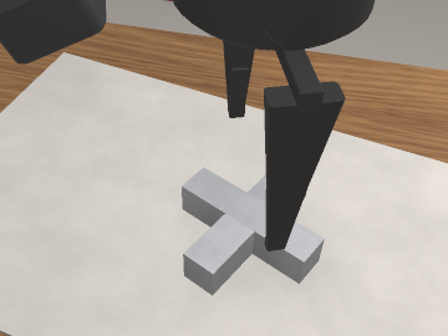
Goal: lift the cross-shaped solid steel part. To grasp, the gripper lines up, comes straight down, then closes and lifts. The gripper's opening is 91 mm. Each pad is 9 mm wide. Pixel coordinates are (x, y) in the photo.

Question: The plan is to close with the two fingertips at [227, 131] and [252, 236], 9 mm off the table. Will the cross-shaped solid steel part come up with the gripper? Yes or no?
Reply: No
